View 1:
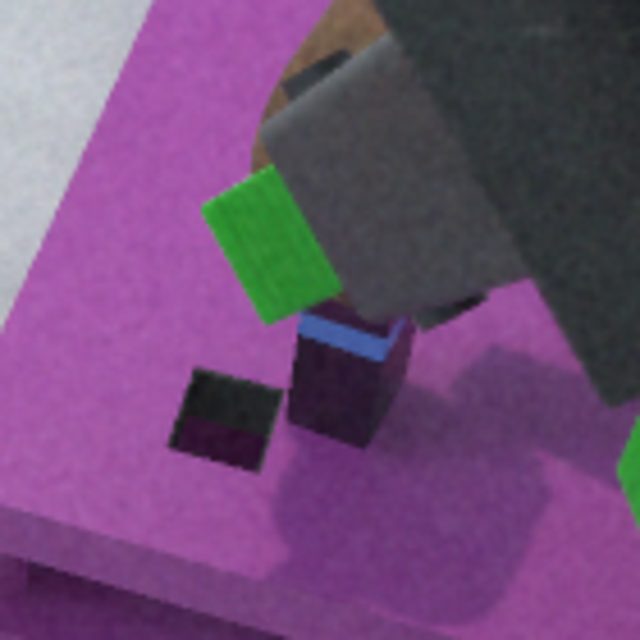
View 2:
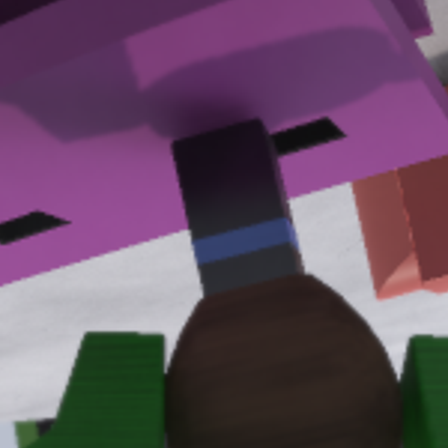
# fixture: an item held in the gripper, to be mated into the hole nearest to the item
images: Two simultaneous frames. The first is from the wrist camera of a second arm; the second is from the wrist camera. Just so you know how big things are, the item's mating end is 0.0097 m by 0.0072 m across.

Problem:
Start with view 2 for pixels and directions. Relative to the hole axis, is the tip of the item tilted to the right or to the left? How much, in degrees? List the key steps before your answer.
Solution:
Tip at [222, 137]
30 mm back along its center line: [285, 418]
If it were straight, that would be at [276, 419]
The difference has a component of 8.8 px to the right
At about 10.0 px/mm, that's 8.8 / 10.0 = 0.9 mm
Its rear end leans asin(0.9 / 30) = 2° that way, so its tip points to the left
=> 2° left

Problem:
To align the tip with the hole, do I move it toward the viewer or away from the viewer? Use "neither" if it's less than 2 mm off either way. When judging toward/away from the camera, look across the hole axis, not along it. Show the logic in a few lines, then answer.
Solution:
View 2: tip at [222, 137], hole at [293, 140]
View 1: tip at [345, 402], hole at [226, 418]
Let g be the gap along the axis, d the offset away from view 2's camera, and s the offset to the right in view 2
s ≈ -7.5 mm
In view 2 it looks -1.9 mm out along the axis: 0.94 g + 0.33 d + 0.01 s = -1.9
In view 1 it looks 9.5 mm across the axis (right is positive): -0.93 d - 0.36 s = 9.5
Solving: g = 0.6 mm, d = -7.3 mm
=> away

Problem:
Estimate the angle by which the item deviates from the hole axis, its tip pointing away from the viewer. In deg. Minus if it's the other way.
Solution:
-3

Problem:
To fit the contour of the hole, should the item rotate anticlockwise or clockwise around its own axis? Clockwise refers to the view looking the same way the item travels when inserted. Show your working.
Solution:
Across its tip, its midline runs from [180, 149] to [264, 126]
Matched to the hole, that would run from [182, 151] to [262, 124]
So it's rolled about 10° clockwise
=> anticlockwise

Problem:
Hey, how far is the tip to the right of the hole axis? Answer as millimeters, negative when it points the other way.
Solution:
-7.5

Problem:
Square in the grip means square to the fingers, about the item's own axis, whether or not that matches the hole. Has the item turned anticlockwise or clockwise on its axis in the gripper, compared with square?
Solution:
anticlockwise
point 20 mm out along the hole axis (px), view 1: [264, 246]
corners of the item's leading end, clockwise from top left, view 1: [326, 356], [402, 382], [364, 450], [287, 422]
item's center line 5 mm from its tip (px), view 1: [352, 361]
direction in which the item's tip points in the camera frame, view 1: [0.07, 0.73, 0.68]
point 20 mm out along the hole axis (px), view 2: [329, 313]
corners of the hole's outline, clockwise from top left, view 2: [240, 144], [325, 118], [344, 136], [263, 161]
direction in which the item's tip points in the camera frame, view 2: [-0.21, -0.97, 0.13]
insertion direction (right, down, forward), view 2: [-0.17, -0.97, 0.18]
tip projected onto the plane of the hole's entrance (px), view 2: [220, 131]
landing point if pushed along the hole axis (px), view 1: [343, 407]

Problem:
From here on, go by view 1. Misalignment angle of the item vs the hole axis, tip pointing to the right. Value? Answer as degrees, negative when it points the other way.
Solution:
4
